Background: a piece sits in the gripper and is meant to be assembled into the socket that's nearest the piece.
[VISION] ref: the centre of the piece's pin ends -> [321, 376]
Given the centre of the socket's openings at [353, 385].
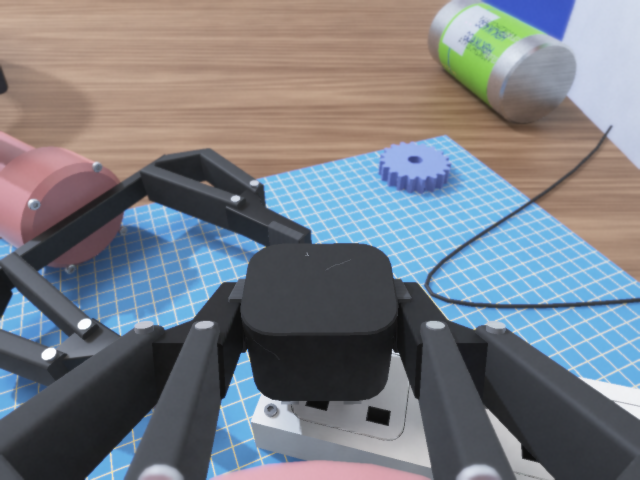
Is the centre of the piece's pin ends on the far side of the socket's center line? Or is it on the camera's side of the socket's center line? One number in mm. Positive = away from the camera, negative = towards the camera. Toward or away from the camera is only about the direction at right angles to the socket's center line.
1.7
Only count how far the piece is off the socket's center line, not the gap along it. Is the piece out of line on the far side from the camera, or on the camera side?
On the far side from the camera, 1.7 mm.
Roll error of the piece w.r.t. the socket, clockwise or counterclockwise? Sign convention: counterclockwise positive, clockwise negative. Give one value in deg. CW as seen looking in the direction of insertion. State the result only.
15
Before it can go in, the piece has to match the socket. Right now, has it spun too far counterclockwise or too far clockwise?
counterclockwise
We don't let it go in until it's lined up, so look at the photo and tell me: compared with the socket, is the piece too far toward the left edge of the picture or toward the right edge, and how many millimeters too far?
Toward the left edge, 12.0 mm
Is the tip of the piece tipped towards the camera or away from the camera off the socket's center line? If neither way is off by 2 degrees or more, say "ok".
ok
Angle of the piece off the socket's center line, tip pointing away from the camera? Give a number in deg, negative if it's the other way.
0
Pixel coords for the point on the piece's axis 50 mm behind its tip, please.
[319, 284]
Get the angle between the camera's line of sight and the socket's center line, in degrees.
31 degrees
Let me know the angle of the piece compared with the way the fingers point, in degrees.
63 degrees
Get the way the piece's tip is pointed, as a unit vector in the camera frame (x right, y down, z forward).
[0.01, 0.75, 0.66]
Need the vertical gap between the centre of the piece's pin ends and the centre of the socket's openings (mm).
1.8 mm
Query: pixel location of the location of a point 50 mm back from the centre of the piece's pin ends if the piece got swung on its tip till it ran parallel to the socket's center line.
[321, 284]
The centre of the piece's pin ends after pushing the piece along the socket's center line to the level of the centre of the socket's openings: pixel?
[321, 379]
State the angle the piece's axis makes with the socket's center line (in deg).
1 degree
